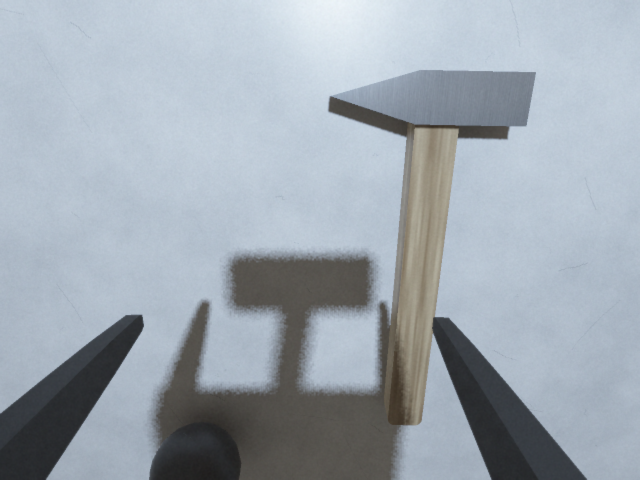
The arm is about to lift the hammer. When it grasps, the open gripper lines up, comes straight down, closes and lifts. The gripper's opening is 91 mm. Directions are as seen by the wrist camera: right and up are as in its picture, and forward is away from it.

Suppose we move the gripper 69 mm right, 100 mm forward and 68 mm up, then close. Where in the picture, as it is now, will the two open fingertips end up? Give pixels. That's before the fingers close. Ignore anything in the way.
(344, 163) and (507, 164)

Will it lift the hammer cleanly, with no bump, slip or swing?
Yes.

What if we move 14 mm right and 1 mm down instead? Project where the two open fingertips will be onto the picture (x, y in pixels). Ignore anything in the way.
(187, 323) and (477, 326)
